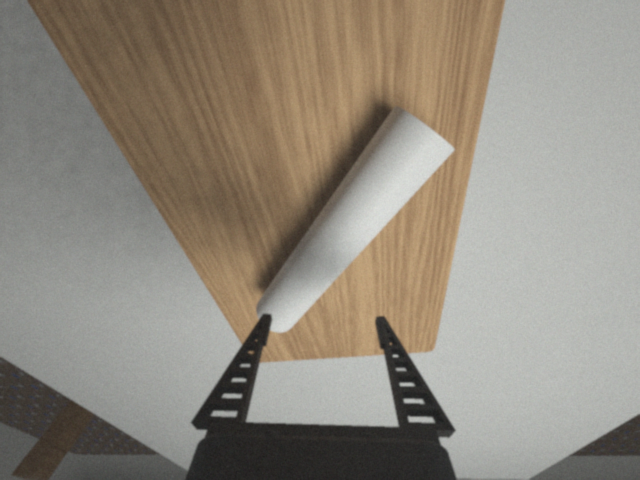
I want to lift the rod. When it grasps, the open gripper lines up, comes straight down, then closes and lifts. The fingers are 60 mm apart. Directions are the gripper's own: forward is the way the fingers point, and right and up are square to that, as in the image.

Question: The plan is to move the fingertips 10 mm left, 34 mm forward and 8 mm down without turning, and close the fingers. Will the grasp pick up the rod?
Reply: No
